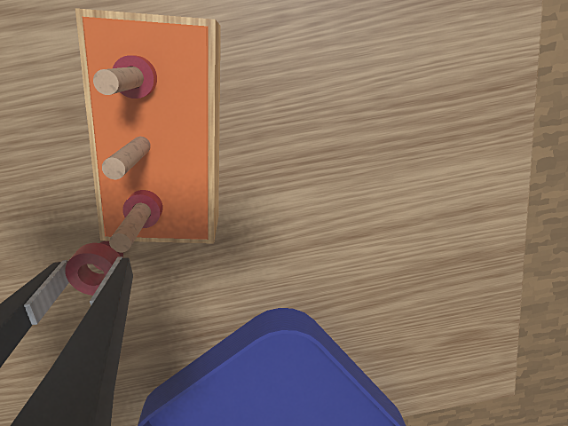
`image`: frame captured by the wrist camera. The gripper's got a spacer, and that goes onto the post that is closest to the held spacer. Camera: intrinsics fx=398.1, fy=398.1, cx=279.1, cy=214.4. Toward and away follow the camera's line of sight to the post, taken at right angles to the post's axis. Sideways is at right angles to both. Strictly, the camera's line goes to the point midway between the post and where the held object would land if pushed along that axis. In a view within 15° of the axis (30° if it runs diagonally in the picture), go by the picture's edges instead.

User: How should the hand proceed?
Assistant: Tilt the spacer's back end 4 degrees toward the viewer, pivoting on its leading end. Shift the spacer 1.9 mm to the right and 1.8 mm toward the viewer. Then push it straight on.
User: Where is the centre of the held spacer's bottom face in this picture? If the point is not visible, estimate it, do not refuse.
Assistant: (99, 263)
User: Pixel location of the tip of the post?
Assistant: (120, 243)
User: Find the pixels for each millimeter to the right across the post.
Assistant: 2.8
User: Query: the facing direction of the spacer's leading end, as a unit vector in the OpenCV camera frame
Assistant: [-0.04, -0.42, 0.90]
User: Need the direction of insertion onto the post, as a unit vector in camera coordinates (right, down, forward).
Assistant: [-0.08, -0.37, 0.93]
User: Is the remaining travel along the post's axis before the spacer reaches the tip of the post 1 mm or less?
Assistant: no
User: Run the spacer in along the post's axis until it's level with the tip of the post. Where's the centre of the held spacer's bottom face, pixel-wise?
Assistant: (113, 243)
